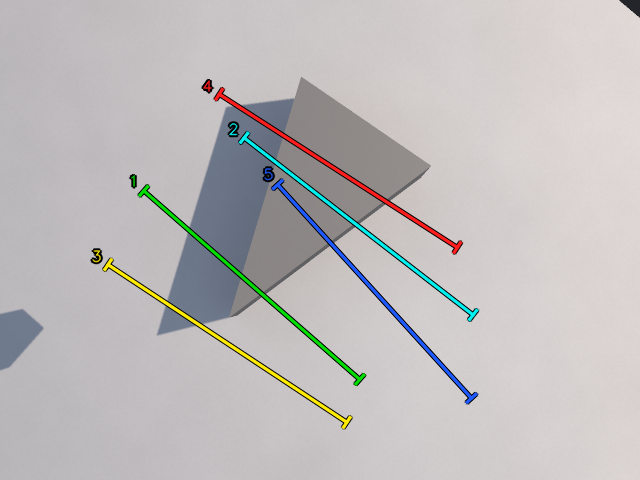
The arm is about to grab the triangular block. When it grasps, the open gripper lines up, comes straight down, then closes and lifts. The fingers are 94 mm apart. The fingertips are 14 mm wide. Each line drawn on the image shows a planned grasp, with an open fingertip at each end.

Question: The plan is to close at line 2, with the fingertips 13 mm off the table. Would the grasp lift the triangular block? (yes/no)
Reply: yes
